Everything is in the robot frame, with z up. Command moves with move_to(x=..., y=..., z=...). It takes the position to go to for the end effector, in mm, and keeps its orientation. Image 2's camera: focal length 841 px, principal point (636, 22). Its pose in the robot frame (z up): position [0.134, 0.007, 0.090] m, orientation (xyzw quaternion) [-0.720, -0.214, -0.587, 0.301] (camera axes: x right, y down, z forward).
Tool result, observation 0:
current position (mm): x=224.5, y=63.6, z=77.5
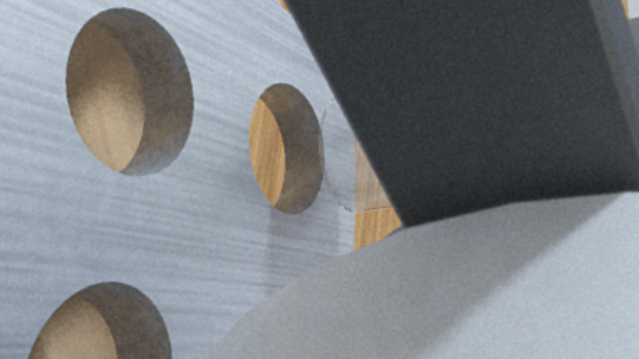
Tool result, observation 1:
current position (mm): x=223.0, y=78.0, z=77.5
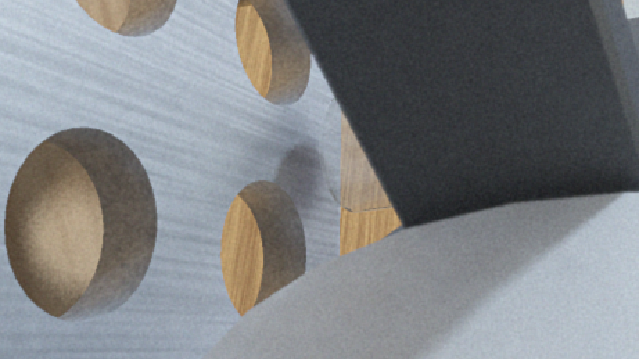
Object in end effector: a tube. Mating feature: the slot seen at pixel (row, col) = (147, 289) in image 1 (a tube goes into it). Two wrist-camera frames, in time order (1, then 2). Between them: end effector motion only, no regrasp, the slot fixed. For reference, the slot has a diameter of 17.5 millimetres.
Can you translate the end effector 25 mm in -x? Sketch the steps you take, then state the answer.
Now at x=223.0, y=78.0, z=77.5
Move by x=-25.0, y=0.0, z=0.0
x: 223.0 - 25.0 = 198.0
y: 78.0 + 0.0 = 78.0
z: 77.5 + 0.0 = 77.5
=> move_to(x=198.0, y=78.0, z=77.5)

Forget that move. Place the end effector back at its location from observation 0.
move_to(x=224.5, y=63.6, z=77.5)
